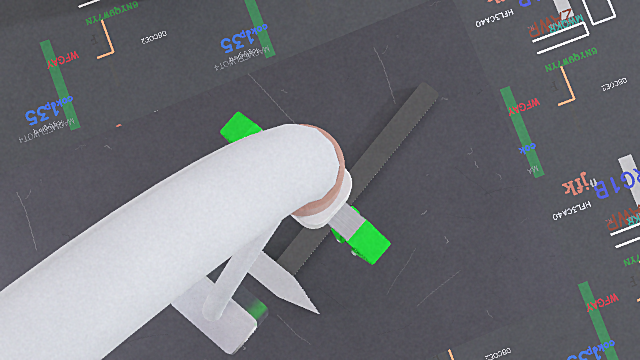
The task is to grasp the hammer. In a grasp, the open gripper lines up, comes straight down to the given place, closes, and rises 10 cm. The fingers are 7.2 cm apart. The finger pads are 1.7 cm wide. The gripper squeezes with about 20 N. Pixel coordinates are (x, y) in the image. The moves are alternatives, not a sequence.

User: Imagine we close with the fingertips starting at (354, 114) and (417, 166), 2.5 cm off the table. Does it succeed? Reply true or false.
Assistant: false

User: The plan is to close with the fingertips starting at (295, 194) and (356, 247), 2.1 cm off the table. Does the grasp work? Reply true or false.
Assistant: false

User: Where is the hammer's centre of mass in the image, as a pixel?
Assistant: (285, 263)

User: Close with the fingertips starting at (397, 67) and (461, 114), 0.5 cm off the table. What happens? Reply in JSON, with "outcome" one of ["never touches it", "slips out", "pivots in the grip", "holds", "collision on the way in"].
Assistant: {"outcome": "pivots in the grip"}

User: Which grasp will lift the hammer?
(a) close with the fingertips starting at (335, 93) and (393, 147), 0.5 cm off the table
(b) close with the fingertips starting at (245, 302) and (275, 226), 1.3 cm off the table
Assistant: (b)

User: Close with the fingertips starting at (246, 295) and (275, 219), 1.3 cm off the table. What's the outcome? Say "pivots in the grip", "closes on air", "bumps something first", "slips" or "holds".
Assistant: holds

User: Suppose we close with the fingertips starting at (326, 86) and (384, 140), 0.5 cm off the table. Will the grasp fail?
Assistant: Yes.
